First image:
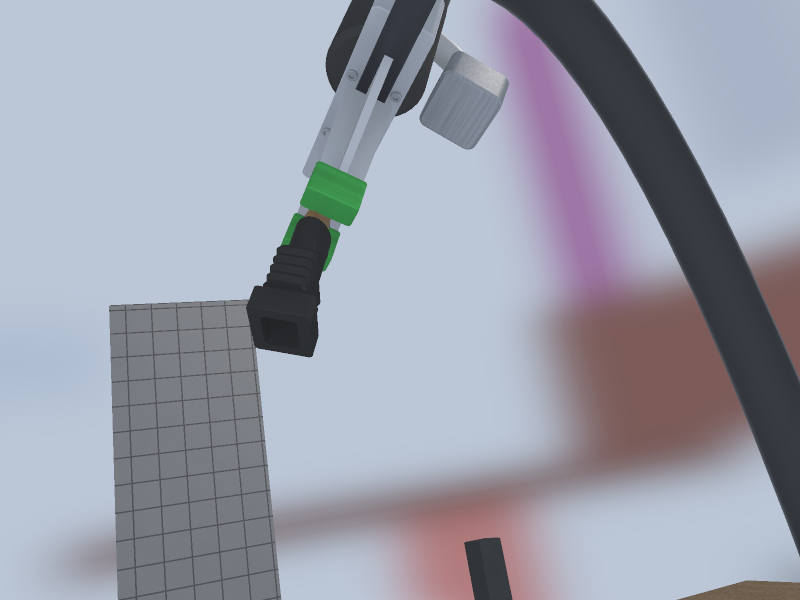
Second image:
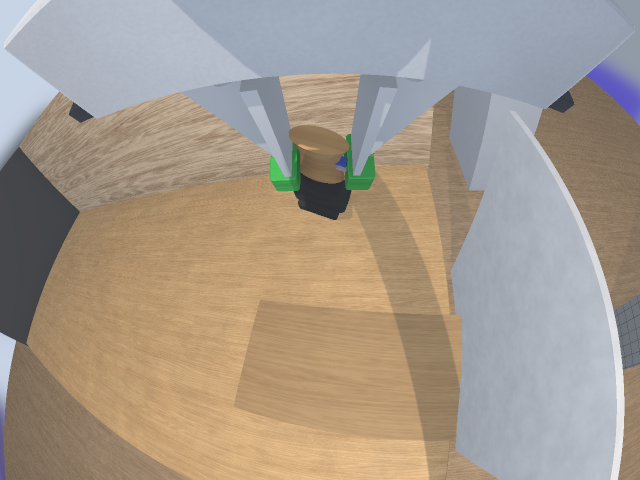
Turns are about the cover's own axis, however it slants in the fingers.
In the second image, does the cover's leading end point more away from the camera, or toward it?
Away

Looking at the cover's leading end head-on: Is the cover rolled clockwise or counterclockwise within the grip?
Counterclockwise
